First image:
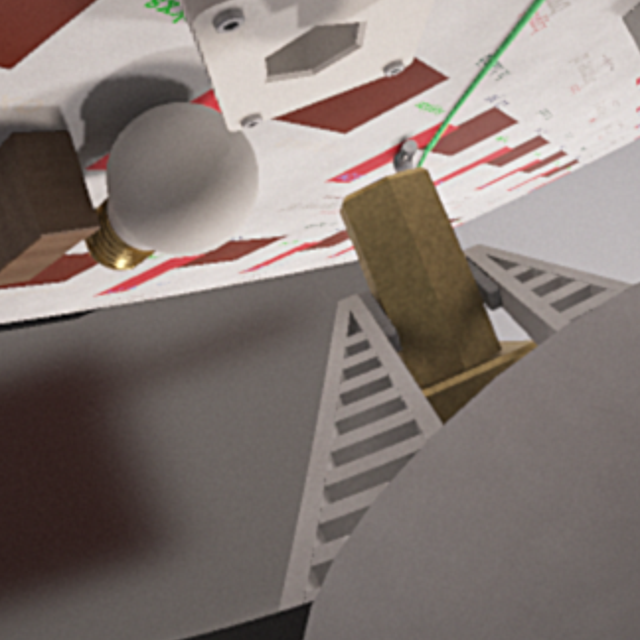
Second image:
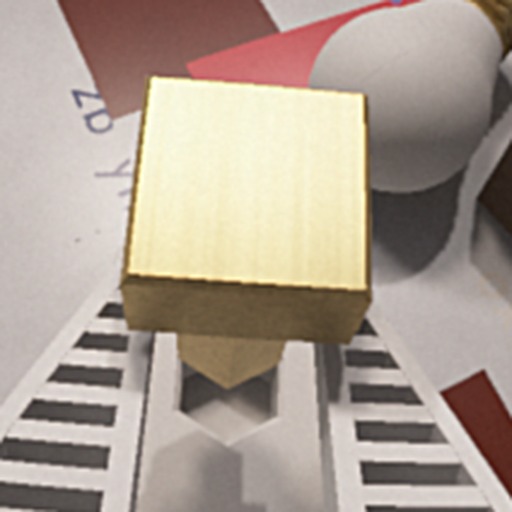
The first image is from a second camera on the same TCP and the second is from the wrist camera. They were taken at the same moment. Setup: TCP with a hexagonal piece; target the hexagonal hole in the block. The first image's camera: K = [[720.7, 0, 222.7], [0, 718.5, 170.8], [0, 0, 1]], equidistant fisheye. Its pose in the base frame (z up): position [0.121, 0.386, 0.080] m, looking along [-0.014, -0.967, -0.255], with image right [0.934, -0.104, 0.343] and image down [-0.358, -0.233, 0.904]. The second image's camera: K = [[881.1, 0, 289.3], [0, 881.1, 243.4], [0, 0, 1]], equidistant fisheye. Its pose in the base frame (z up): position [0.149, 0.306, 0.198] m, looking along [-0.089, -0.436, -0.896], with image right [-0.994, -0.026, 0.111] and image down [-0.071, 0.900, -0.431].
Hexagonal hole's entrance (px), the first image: [314, 53]
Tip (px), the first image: [380, 186]
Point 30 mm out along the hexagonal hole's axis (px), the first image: [375, 192]
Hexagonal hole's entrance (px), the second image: [229, 384]
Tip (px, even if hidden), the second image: [229, 334]
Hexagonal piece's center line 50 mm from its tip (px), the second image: [251, 189]
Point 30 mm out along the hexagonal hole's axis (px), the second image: [238, 333]
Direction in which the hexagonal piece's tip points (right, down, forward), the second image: [-0.11, 0.43, 0.90]
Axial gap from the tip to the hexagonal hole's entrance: 29 mm
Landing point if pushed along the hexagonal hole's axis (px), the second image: [222, 384]
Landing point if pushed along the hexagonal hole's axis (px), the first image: [320, 50]
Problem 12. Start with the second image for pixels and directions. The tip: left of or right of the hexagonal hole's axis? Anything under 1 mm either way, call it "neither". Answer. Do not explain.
Left
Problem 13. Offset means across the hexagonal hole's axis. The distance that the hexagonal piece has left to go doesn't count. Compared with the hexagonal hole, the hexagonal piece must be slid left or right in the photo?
Right
